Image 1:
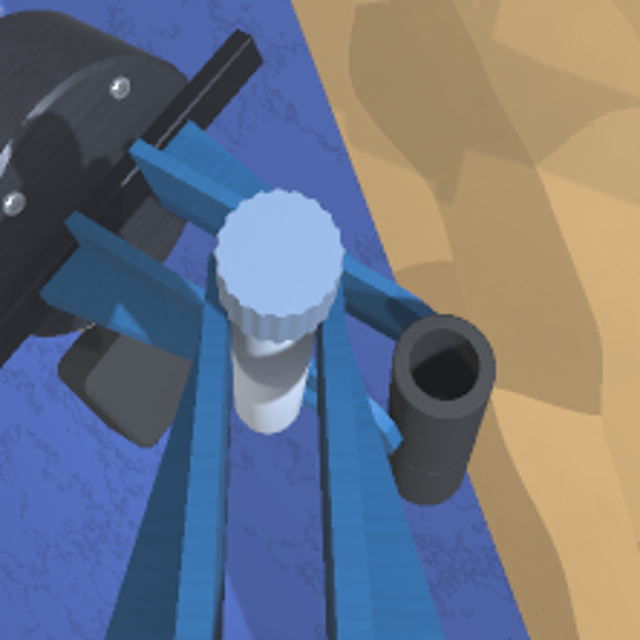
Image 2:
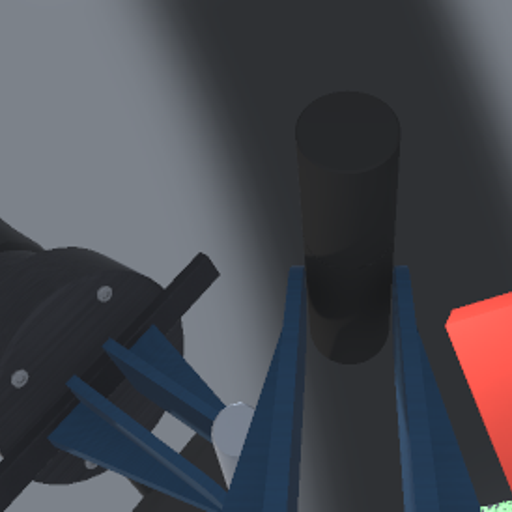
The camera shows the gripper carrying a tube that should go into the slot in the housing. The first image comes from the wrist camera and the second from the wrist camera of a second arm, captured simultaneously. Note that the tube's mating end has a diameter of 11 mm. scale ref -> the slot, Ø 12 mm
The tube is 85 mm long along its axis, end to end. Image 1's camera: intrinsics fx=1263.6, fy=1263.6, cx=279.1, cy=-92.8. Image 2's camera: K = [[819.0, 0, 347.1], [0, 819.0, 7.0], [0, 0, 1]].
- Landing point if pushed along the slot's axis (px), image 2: x=235, y=419
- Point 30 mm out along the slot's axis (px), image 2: x=350, y=384
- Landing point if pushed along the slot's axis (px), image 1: x=269, y=407
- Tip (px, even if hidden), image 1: x=267, y=398
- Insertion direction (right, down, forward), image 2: [-0.01, -0.74, -0.67]
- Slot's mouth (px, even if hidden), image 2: x=349, y=325
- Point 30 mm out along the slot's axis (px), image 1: x=457, y=303
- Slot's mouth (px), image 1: x=444, y=364
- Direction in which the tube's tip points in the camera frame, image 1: [-0.02, 0.52, 0.86]
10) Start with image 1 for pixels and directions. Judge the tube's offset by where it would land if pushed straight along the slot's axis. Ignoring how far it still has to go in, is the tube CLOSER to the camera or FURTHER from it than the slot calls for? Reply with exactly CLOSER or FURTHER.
CLOSER
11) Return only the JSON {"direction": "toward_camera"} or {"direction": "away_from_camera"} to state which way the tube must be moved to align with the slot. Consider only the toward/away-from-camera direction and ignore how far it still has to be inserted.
{"direction": "away_from_camera"}
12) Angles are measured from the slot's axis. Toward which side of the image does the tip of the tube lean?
Left
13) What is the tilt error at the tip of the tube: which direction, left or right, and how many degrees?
Left, 4.0°
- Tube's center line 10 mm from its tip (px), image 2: x=240, y=442
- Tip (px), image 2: x=237, y=429
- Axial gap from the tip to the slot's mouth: 5 mm
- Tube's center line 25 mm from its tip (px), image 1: x=270, y=367
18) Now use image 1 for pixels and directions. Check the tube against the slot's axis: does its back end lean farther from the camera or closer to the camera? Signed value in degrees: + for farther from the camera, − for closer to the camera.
-5.3
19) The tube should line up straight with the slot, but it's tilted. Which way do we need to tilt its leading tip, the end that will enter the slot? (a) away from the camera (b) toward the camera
b
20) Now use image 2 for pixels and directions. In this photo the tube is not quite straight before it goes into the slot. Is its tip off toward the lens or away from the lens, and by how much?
Toward the lens, 6.5°
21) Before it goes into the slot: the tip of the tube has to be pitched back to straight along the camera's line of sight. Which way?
Away from the lens
